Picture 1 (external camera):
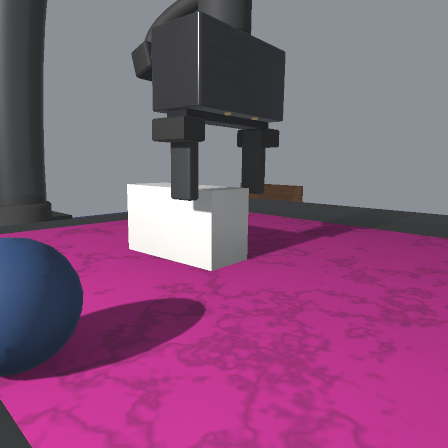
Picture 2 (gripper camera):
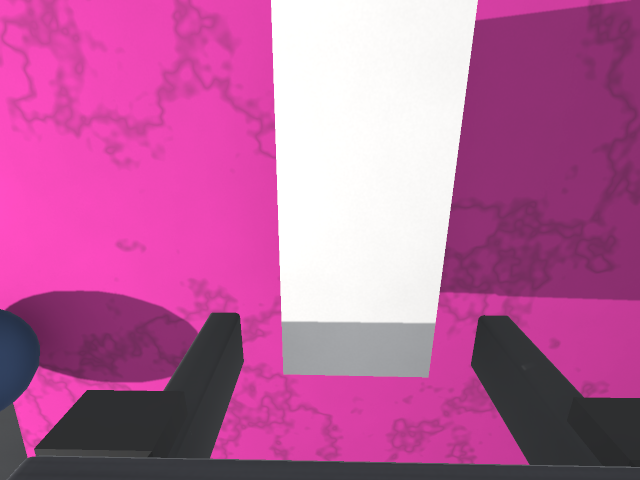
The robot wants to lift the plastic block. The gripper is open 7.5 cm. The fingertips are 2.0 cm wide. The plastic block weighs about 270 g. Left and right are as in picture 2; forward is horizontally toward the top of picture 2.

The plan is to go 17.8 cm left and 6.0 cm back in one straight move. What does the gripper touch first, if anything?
The plastic block
